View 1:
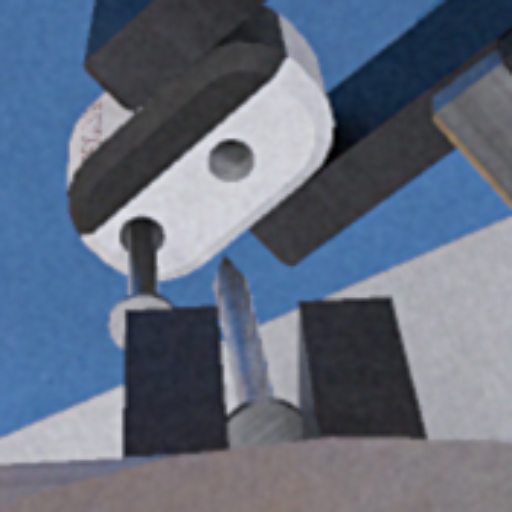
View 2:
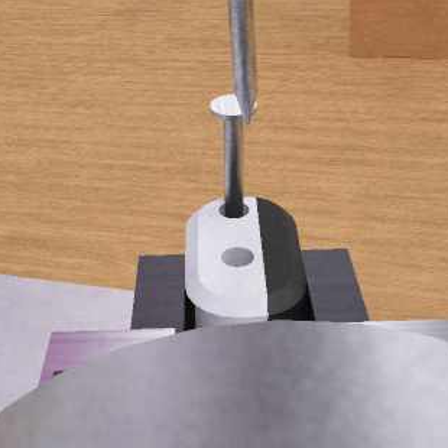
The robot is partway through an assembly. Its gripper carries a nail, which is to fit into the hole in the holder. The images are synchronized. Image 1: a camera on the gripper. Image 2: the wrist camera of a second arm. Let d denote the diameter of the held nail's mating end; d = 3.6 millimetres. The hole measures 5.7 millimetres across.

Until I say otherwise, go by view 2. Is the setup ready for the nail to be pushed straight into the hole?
No. Swing the nail's rear end 4° to the right, pivoting on its leading end. Move the nail 1.7 mm to the left and 1.4 mm toward the viewer. Then slide it straight in.
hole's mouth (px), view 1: [231, 161]
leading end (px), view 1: [224, 258]
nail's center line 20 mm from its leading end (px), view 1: [248, 365]
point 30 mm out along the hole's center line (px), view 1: [248, 289]
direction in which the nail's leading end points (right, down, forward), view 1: [-0.11, -0.64, 0.76]
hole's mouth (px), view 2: [237, 256]
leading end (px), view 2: [248, 124]
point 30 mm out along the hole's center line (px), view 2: [236, 90]
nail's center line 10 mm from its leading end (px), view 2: [244, 60]
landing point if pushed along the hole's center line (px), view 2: [247, 252]
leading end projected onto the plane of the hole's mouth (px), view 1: [213, 158]
